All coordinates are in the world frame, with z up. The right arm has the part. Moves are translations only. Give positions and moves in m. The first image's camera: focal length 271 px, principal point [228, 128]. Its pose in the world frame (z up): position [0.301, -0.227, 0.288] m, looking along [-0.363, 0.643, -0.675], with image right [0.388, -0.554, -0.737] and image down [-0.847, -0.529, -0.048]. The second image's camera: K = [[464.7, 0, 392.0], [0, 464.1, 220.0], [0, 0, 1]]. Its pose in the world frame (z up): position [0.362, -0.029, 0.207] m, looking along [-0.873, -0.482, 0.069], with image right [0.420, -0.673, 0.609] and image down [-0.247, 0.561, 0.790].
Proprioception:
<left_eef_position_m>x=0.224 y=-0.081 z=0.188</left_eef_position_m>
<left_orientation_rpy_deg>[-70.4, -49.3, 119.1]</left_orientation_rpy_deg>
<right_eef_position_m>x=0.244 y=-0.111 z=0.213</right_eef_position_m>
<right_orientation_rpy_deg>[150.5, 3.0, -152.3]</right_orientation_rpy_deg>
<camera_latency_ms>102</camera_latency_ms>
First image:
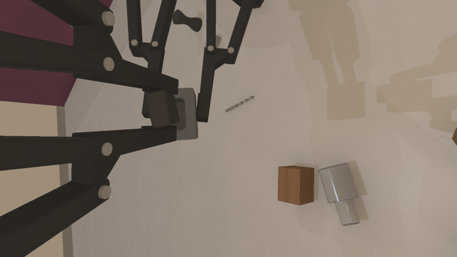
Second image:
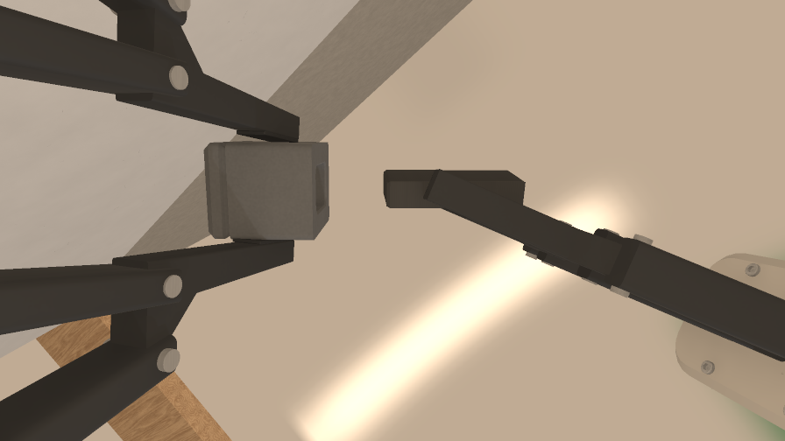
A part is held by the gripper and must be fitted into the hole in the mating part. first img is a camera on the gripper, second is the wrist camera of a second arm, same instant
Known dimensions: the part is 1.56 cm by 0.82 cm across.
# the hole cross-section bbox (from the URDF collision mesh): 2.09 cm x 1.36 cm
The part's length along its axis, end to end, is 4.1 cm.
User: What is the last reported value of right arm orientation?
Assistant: [150.5, 3.0, -152.3]
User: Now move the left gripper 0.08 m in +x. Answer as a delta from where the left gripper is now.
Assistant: x=0.080 y=0.000 z=0.000
